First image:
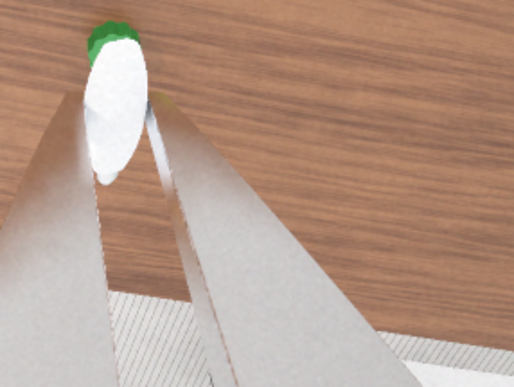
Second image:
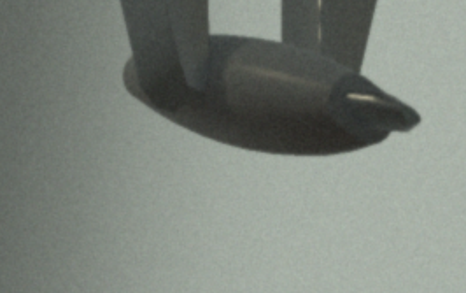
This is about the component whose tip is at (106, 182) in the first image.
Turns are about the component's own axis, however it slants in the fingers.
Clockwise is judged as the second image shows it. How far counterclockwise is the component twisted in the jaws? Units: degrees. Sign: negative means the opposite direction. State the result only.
-17

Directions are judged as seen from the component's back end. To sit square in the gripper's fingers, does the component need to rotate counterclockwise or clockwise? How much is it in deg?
17° clockwise

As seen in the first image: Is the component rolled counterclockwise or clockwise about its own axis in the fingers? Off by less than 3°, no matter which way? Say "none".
counterclockwise

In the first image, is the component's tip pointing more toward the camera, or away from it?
away
